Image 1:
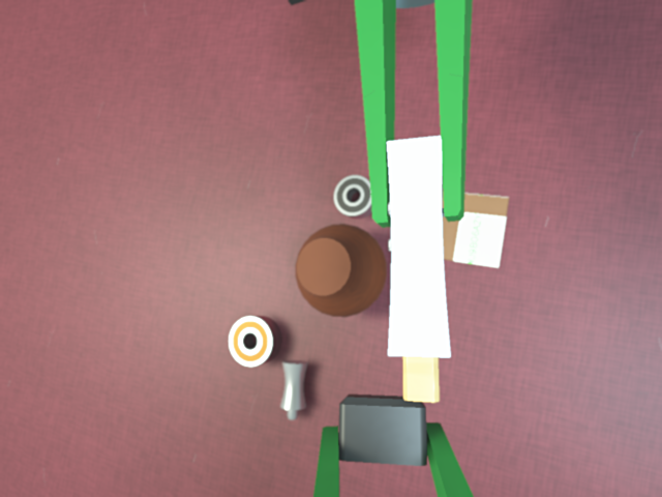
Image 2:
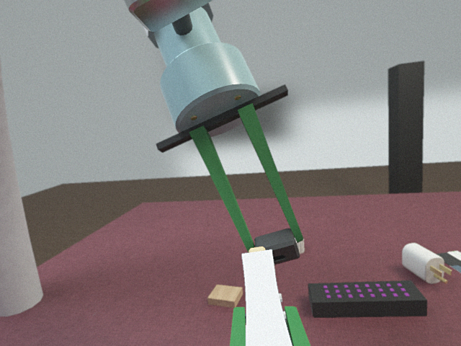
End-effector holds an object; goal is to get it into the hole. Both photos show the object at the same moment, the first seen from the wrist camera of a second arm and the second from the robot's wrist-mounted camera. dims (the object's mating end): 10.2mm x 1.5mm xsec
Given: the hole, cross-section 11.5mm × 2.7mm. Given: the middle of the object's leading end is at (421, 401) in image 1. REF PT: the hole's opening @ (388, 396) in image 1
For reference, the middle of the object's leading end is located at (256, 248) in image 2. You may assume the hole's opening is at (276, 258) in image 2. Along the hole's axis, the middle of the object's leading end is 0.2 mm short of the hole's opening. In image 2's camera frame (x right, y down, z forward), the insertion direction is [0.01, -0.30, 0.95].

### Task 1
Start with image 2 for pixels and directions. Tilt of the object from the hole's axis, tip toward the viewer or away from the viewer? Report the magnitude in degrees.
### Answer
1° away
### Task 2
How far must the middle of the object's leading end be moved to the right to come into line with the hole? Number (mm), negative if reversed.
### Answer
10.9
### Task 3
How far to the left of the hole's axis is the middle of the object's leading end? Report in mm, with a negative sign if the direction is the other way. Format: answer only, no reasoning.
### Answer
10.9
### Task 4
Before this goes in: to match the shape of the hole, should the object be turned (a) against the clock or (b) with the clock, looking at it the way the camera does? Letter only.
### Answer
a
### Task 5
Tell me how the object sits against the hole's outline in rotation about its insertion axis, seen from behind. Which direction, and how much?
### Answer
Clockwise, 8 degrees
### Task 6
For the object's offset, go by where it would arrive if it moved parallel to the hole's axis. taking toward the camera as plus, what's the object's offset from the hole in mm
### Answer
+9.7 mm
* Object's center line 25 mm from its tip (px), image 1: (419, 314)
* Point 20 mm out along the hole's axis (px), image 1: (387, 332)
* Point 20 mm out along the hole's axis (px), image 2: (281, 279)
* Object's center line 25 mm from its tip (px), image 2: (259, 272)
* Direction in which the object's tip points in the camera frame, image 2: [0.02, -0.29, 0.96]
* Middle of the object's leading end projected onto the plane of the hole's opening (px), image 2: (256, 248)
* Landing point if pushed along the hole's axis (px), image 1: (421, 401)
